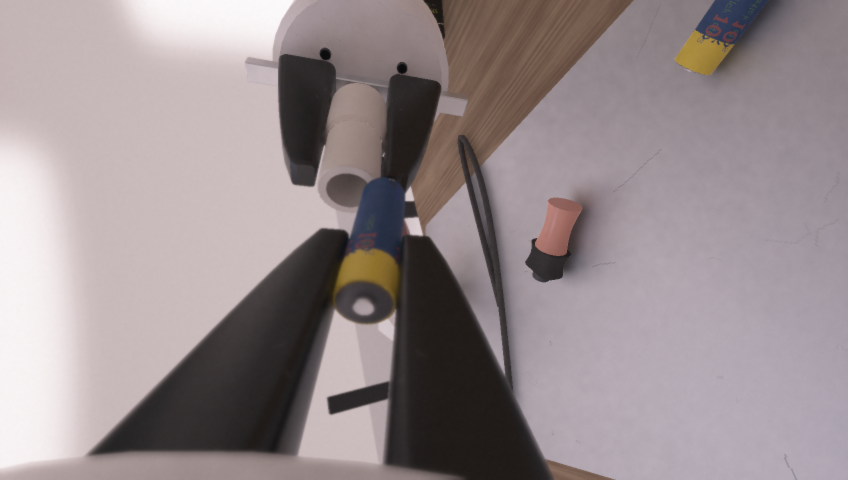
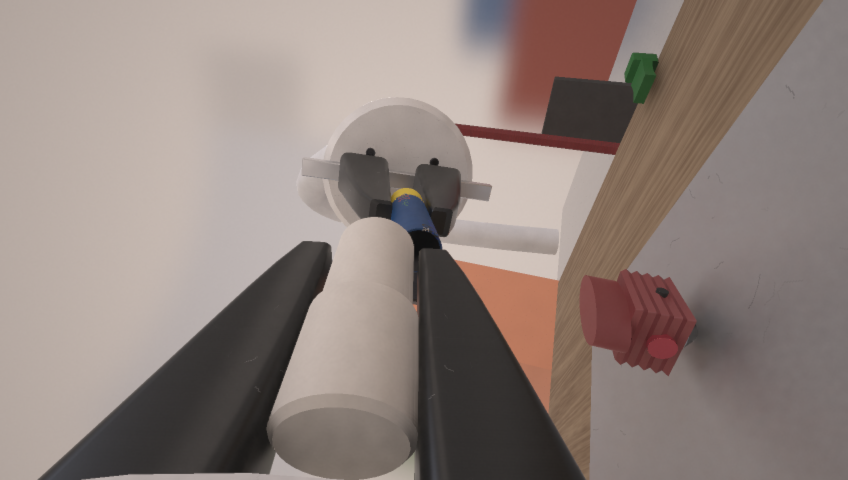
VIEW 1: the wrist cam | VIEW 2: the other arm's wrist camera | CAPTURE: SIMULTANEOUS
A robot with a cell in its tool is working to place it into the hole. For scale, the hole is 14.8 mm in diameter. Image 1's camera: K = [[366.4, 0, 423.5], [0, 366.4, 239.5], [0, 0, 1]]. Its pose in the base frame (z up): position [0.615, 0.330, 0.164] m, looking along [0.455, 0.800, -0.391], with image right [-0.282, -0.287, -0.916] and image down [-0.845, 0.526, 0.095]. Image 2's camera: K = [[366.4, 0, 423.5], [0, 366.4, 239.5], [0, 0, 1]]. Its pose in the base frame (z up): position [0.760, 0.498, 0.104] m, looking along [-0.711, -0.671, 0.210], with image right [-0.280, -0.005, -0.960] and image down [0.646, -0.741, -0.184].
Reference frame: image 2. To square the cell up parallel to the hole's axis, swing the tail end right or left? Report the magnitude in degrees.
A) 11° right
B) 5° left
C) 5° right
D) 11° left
C
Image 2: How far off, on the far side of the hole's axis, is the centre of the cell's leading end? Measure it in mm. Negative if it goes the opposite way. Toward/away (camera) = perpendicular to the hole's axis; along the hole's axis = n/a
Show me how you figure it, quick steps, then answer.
Tip at (418, 251), hole at (376, 248)
Gap along the axis ≈ 2.4 mm
Pushed straight in, it lands at (418, 255)
Its miss has a component of 3.6 px away from the camera
Scale that way ≈ 2.88 px/mm
Offset = 3.6 / 2.88 = 1.2 mm
Answer: +1.2
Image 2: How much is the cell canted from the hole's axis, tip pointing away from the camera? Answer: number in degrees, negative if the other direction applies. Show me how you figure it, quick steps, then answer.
Tip at (418, 251)
50 mm back along its center line: (405, 204)
If it were straight, that would be at (418, 180)
The difference has a component of 23.5 px away from the camera
At about 2.21 px/mm, that's 23.5 / 2.21 = 10.6 mm
Its tail end leans asin(10.6 / 50) = 12° that way, so its tip points towards the camera
Answer: -12
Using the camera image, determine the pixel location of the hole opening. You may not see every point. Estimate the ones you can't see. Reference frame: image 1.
(348, 191)
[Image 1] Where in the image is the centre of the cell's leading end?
(384, 196)
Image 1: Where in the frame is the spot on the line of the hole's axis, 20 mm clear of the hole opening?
(342, 234)
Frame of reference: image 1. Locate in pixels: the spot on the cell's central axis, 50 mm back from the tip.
(364, 303)
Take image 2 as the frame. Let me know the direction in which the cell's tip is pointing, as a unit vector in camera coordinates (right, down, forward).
[0.12, 0.36, -0.93]
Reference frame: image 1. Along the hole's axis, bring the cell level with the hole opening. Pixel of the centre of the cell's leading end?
(384, 191)
